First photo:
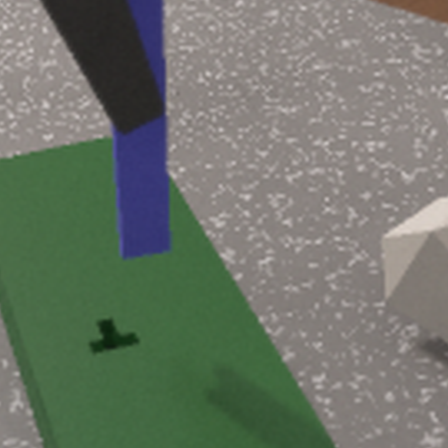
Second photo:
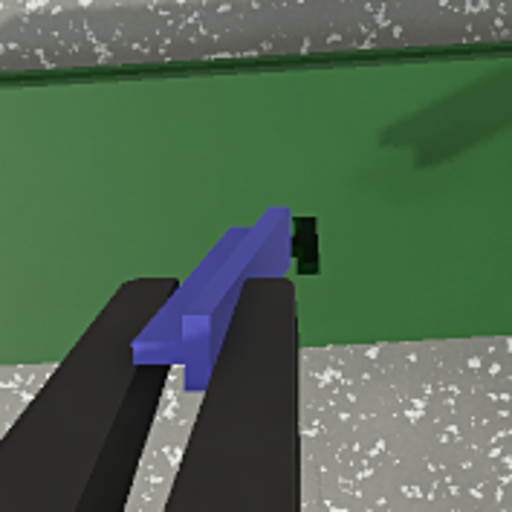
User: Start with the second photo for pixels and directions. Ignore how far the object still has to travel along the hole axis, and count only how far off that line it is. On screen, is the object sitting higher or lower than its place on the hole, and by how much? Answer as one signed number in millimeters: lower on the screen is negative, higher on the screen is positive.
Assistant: +6 mm
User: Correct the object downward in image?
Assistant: Yes
